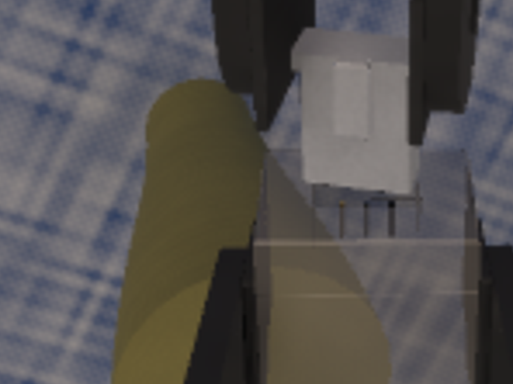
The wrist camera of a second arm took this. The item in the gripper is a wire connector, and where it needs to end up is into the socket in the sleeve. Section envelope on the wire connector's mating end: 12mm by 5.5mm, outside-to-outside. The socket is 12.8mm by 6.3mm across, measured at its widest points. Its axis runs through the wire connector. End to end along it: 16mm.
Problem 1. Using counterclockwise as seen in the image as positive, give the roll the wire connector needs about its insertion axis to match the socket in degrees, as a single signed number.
13
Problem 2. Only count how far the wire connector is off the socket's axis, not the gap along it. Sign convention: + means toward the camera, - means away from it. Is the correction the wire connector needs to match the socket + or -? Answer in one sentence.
The correction is -.
